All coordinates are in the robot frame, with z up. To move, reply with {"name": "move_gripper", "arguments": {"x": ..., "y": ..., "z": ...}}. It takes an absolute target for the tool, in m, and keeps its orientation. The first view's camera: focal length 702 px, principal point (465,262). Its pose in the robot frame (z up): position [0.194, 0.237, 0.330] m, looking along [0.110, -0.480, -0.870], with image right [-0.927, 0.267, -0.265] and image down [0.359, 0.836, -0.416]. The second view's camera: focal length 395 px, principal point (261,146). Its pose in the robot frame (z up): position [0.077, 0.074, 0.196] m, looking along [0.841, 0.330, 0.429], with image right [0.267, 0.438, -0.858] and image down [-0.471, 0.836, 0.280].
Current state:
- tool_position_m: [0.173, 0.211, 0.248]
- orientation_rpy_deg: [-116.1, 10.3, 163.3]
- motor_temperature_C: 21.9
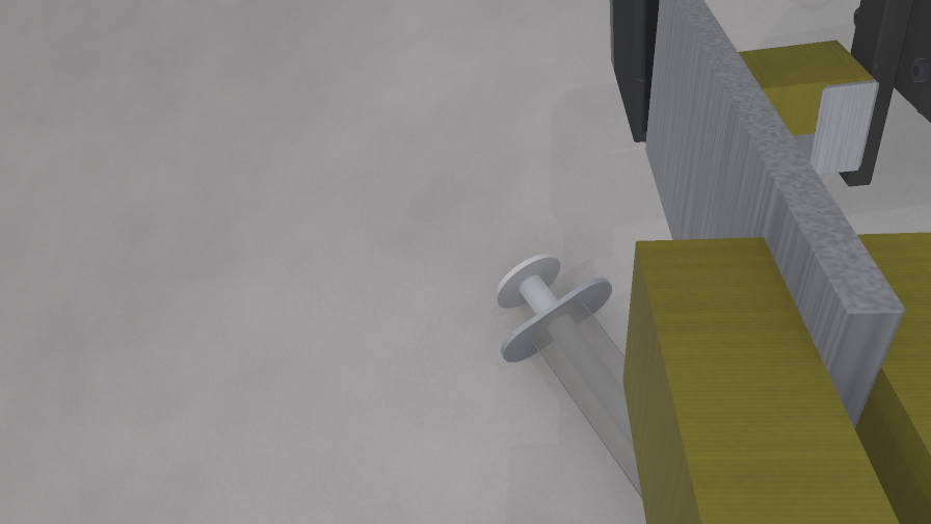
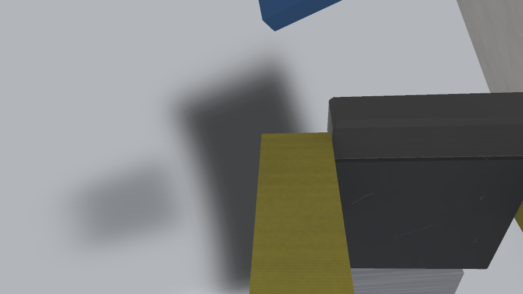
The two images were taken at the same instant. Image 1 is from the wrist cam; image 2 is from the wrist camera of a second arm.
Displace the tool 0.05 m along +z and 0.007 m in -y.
{"name": "move_gripper", "arguments": {"x": 0.173, "y": 0.204, "z": 0.298}}
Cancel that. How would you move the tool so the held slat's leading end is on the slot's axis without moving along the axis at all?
{"name": "move_gripper", "arguments": {"x": 0.173, "y": 0.211, "z": 0.248}}
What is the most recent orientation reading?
[-116.1, 10.3, 163.3]
